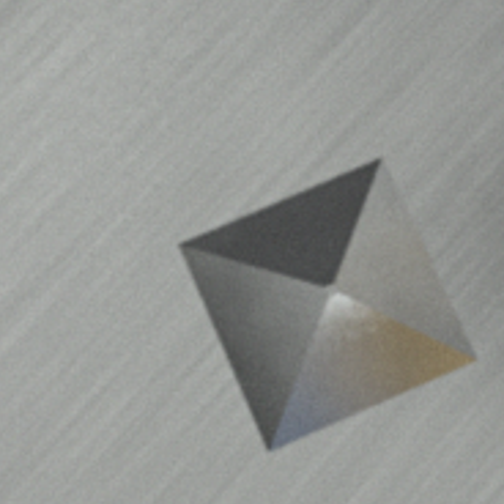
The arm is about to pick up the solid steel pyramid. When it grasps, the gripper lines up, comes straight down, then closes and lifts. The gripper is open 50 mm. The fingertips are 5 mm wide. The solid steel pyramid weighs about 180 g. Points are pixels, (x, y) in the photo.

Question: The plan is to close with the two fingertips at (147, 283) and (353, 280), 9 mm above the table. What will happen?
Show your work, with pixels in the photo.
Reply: Way in: a finger hits the solid steel pyramid at (357, 283).
Answer: A finger hits the solid steel pyramid on the way in.
